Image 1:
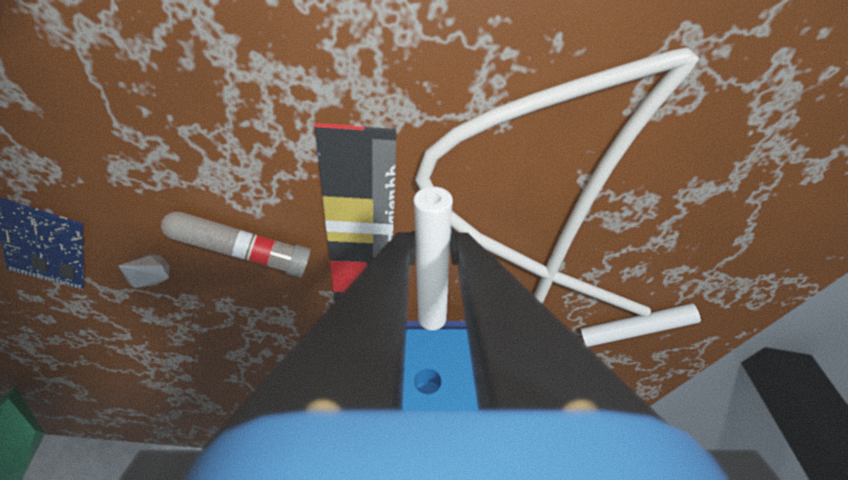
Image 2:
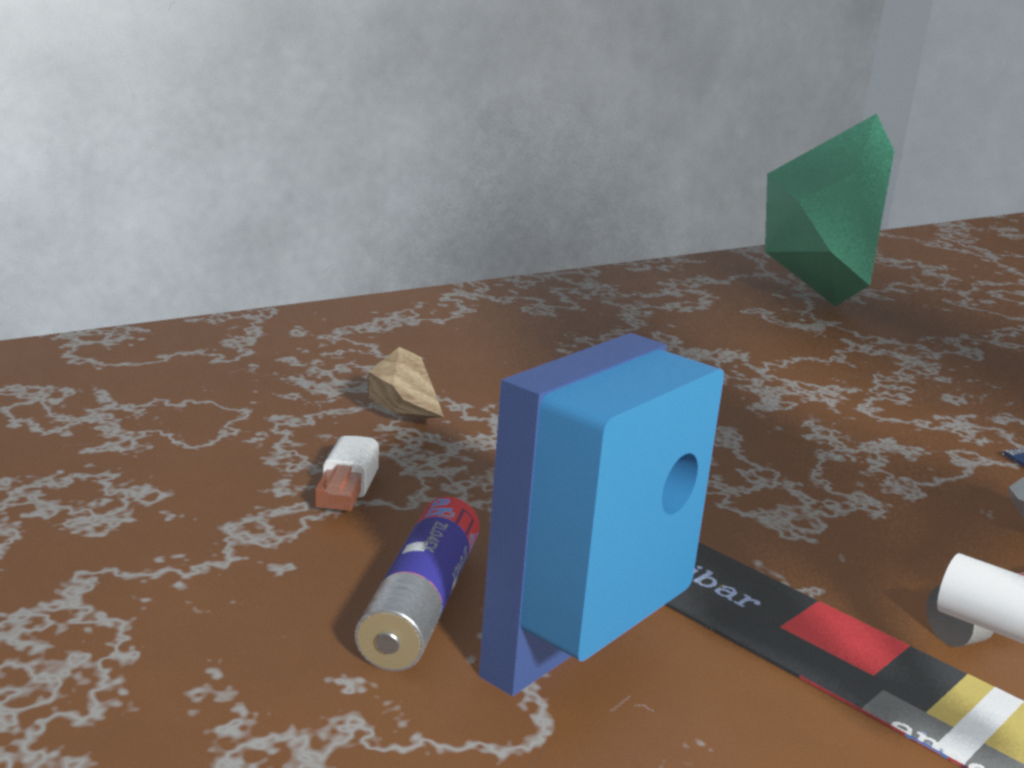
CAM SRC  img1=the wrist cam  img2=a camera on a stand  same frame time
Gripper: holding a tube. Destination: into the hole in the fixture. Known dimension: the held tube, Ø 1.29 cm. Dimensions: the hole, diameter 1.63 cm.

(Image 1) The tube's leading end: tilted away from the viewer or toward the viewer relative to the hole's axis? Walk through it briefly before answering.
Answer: If it were straight, the tube would be seen about 35° from end-on
It's seen about 34° from end-on
Its rear end leans 35 - 34 = 1° toward the viewer, so its leading end points away from the viewer
Answer: away
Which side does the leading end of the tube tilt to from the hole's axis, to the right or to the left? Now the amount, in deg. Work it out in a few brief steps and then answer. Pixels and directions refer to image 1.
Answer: Leading end at (432, 317)
50 mm back along its center line: (432, 244)
If it were straight, that would be at (434, 241)
The difference has a component of 1.5 px to the left
At about 2.63 px/mm, that's 1.5 / 2.63 = 0.6 mm
Its rear end leans asin(0.6 / 50) = 1° that way, so its leading end points to the right
Answer: 1° right
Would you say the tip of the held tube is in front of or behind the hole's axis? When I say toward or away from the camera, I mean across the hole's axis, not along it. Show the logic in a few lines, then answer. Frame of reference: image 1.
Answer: Image 1: leading end at (432, 317), hole at (427, 381)
Image 2: leading end at (949, 582), hole at (680, 483)
Let g be the gap along the axis, d the offset away from image 1's camera, and s the offset to the right in image 1
s ≈ 1.5 mm
In image 1 it looks 28.1 mm out along the axis: 0.45 g + 0.89 d - 0.01 s = 28.1
In image 2 it looks 59.9 mm out along the axis: 0.9 g + 0.2 d - 0.39 s = 59.9
Solving: g = 67.8 mm, d = -2.7 mm
Answer: in front
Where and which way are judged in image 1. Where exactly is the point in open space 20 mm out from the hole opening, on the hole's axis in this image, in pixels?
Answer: (428, 363)
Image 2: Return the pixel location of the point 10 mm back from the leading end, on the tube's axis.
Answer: (997, 600)
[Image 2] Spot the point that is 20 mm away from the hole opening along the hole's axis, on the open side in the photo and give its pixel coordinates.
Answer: (751, 512)
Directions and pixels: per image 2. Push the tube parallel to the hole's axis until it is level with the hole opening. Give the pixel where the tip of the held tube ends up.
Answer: (678, 474)
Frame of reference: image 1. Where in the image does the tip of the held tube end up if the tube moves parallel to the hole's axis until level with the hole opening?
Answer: (430, 386)
